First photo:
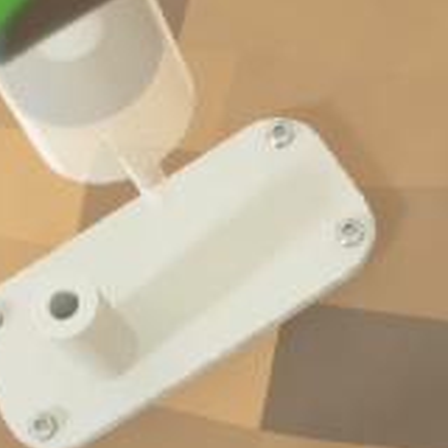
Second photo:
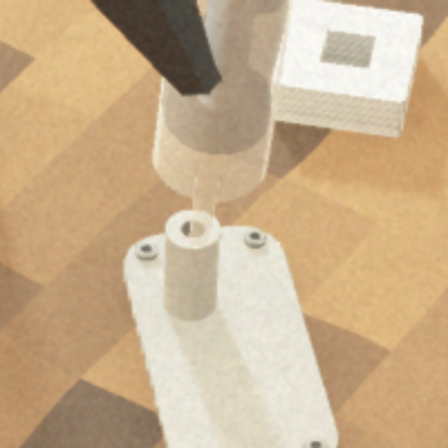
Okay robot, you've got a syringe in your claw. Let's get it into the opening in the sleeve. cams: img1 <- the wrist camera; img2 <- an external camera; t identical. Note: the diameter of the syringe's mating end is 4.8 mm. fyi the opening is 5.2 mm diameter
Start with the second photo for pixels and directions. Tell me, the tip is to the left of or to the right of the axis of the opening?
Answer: Right
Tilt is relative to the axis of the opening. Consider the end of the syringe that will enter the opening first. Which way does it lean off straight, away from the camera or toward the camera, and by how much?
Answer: Away from the camera, 2°
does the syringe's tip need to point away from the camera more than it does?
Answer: no
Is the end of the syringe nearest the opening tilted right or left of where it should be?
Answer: left
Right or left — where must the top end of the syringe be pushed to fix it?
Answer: It must be pushed to the left.
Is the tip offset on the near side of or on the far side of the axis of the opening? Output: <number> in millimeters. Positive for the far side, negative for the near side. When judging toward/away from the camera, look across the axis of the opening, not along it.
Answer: -22.2
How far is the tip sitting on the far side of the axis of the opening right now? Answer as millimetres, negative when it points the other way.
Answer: -22.2
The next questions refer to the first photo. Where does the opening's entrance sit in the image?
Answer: [63, 304]
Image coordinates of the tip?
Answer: [158, 194]
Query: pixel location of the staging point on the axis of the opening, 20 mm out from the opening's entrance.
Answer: [15, 254]
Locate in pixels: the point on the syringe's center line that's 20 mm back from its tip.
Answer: [117, 117]
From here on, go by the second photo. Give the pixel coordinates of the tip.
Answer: [199, 239]
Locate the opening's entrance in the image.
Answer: [193, 229]
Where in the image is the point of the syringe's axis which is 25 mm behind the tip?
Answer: [211, 148]
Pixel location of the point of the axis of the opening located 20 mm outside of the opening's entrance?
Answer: [196, 156]
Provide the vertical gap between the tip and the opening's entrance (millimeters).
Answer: 18.7
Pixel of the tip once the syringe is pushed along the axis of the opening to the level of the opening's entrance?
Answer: [195, 306]
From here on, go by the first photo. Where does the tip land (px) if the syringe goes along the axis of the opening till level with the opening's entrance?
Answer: [193, 246]
